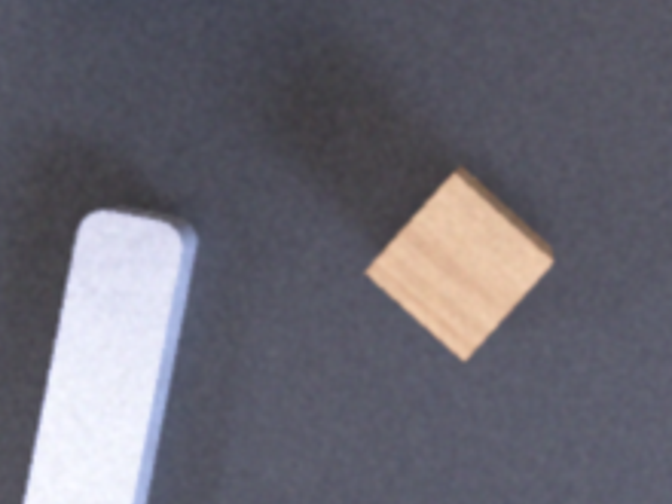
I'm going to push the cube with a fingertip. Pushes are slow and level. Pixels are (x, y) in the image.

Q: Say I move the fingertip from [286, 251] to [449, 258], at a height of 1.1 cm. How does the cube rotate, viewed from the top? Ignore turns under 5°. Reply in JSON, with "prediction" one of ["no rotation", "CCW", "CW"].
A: {"prediction": "CCW"}
